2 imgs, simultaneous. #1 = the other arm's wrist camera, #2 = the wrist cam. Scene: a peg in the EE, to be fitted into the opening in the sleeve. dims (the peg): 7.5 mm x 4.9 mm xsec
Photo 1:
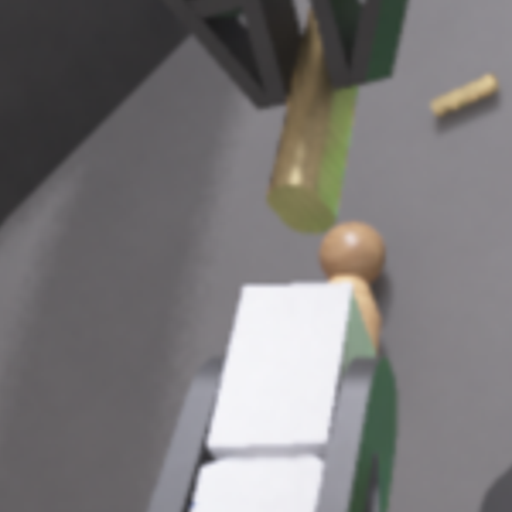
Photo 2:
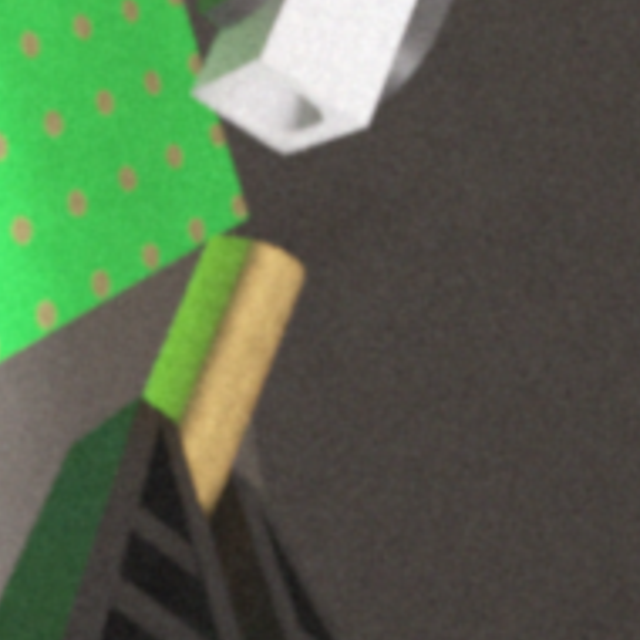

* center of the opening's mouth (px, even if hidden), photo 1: (313, 322)
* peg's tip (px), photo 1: (301, 210)
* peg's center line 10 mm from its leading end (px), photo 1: (317, 130)
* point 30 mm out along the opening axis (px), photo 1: (358, 70)
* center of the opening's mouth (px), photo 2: (273, 108)
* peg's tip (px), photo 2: (256, 256)
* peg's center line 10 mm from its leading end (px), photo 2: (201, 390)
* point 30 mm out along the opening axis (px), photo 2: (106, 496)
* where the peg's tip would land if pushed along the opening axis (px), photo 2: (311, 123)
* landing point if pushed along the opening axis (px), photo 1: (280, 314)
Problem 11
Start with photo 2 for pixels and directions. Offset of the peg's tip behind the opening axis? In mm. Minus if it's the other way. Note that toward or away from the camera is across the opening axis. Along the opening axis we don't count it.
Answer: 0
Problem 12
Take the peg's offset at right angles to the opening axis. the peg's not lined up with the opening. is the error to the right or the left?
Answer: to the right
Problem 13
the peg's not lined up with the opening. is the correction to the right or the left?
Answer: to the left
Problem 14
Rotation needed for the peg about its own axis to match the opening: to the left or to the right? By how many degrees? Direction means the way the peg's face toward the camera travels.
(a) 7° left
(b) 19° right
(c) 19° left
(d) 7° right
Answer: c
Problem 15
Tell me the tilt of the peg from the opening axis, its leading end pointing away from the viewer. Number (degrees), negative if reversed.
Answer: -3
